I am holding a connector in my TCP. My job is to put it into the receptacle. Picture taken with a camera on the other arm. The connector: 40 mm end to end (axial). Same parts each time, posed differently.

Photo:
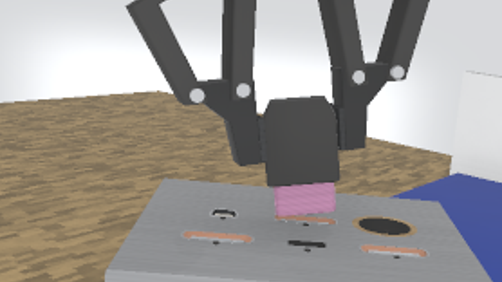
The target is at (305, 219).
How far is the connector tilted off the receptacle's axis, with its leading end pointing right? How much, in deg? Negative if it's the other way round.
10
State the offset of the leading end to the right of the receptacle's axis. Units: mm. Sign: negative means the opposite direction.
0.0
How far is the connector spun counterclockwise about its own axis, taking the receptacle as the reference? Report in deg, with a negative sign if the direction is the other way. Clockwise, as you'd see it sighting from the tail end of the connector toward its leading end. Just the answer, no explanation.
0
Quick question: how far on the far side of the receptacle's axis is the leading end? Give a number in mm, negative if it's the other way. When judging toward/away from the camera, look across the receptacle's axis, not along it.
-1.9
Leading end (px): (305, 211)
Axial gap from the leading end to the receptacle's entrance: 3.5 mm

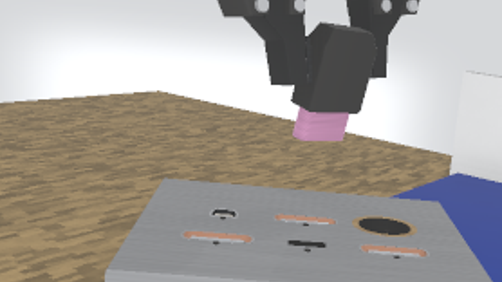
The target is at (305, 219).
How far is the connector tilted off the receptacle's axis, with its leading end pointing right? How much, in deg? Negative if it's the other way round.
-9
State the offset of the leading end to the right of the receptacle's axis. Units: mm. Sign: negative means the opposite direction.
1.5
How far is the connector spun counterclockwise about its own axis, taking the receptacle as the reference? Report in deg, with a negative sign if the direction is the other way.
40
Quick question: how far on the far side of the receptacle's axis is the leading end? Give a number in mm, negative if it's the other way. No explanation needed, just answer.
4.0
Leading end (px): (317, 137)
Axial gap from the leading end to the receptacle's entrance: 29.4 mm

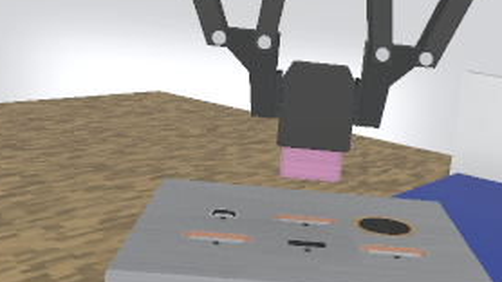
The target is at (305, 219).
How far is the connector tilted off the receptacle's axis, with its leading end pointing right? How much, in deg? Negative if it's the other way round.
0
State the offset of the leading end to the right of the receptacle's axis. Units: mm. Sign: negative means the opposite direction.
0.0
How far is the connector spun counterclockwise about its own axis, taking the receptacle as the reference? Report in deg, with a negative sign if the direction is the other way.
0
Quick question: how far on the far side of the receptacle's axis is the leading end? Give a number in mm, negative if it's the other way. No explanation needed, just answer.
0.0
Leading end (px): (309, 177)
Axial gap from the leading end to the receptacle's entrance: 15.6 mm

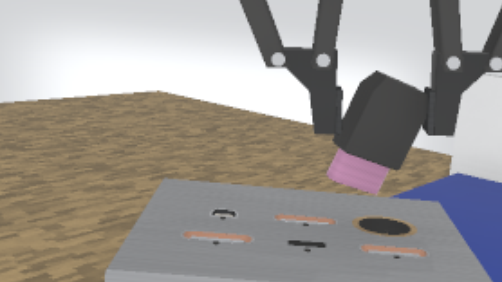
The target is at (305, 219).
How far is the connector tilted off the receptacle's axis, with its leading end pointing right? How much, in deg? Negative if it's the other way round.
-19
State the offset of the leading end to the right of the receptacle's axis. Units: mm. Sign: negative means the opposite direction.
15.1
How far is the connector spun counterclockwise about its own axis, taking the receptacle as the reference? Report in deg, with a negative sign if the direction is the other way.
25
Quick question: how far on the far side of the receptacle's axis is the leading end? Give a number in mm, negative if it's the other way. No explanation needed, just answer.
0.7
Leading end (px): (351, 184)
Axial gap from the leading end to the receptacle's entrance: 14.5 mm

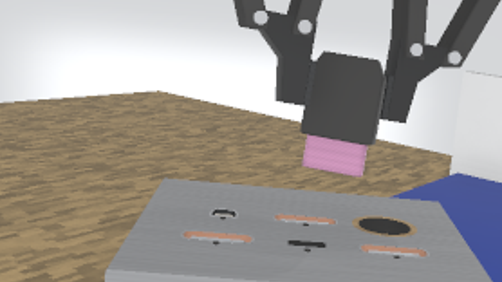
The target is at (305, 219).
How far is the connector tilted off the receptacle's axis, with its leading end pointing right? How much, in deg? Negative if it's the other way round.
-4
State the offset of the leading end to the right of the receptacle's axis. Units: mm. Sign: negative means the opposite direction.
7.6
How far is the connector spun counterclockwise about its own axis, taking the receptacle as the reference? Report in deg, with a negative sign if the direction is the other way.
-15
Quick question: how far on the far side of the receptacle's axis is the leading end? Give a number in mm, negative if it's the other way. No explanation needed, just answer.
-4.1
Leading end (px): (332, 171)
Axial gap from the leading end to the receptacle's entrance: 19.8 mm

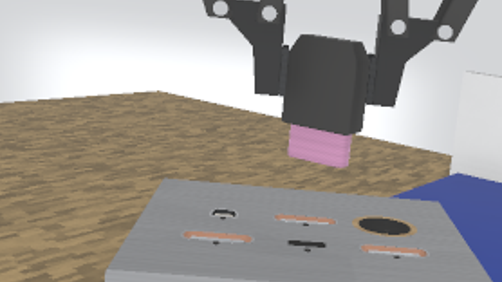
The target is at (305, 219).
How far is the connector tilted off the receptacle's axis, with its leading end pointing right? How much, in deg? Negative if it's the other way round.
-1
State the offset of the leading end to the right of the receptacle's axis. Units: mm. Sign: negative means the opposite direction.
2.1
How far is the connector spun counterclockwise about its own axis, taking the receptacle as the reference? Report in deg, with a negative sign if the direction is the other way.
-31
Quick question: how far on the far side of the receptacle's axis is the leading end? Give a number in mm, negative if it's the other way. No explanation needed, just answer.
-17.1
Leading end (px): (317, 160)
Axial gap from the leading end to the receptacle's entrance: 25.9 mm

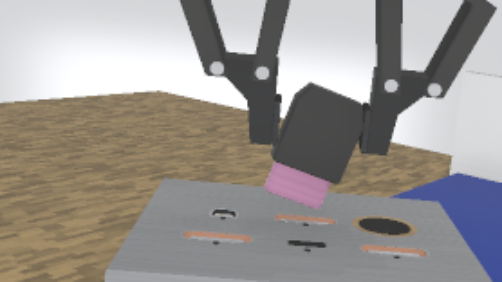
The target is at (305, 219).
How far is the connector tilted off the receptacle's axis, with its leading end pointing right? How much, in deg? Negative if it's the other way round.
-17
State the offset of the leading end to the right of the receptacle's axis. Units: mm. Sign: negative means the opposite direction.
-5.5
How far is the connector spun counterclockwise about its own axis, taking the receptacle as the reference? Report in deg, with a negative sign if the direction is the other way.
7
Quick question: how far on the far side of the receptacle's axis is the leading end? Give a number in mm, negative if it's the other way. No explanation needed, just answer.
-0.4
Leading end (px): (291, 198)
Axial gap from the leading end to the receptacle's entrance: 7.6 mm

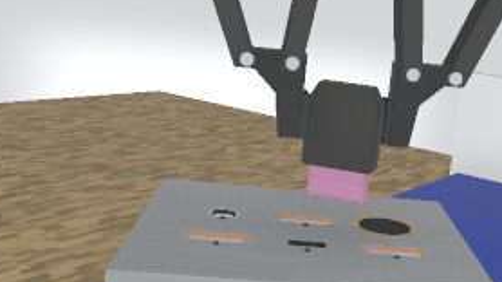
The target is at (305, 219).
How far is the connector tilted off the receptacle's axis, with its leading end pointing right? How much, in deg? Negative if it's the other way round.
0
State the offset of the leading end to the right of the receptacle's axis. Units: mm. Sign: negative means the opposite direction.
10.2
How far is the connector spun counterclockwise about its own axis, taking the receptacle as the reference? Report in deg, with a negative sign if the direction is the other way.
-20
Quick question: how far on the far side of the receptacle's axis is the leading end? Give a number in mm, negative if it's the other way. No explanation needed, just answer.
-2.0
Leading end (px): (336, 197)
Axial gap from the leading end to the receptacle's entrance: 9.9 mm
